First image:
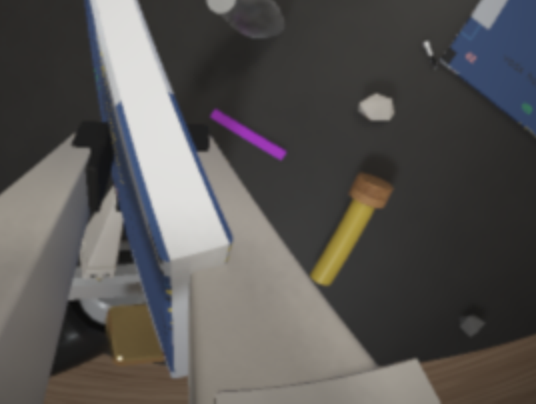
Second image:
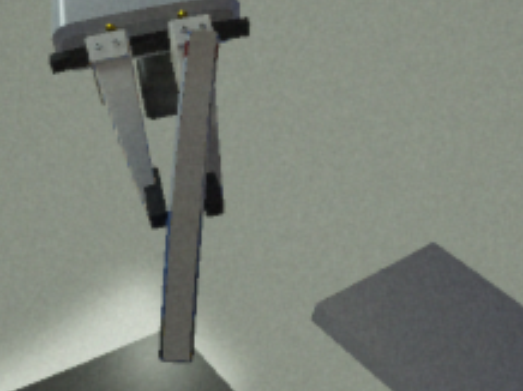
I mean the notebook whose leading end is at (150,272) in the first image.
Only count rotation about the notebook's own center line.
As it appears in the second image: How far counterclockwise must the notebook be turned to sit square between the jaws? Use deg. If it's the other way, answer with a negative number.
17

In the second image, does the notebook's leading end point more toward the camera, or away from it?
Toward

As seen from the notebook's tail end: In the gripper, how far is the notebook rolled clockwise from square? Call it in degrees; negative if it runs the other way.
-17
